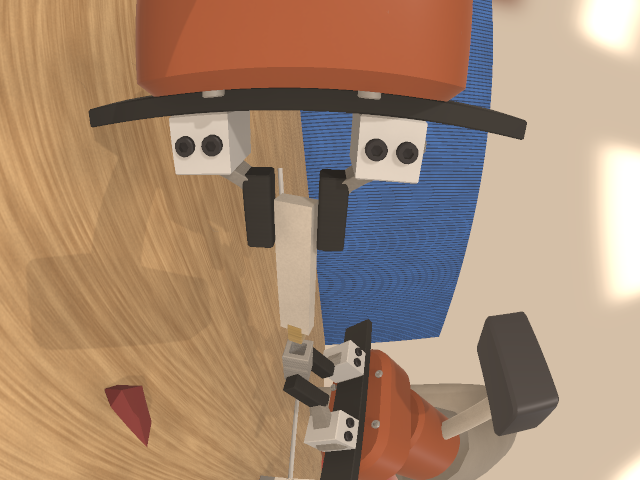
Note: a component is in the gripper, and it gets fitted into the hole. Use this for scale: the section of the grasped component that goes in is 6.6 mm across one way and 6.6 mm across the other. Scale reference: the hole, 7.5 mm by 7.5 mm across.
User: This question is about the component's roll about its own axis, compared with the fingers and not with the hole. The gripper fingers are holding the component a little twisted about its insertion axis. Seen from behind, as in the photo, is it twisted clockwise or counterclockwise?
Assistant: Clockwise
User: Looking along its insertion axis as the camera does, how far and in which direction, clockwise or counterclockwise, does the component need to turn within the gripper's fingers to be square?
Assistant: It needs to turn 19° counterclockwise in the fingers.
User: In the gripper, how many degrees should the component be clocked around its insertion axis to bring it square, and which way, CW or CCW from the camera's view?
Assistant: 19° CCW
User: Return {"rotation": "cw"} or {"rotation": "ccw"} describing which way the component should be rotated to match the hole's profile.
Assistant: {"rotation": "ccw"}
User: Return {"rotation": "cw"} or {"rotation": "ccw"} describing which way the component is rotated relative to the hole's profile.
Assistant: {"rotation": "cw"}
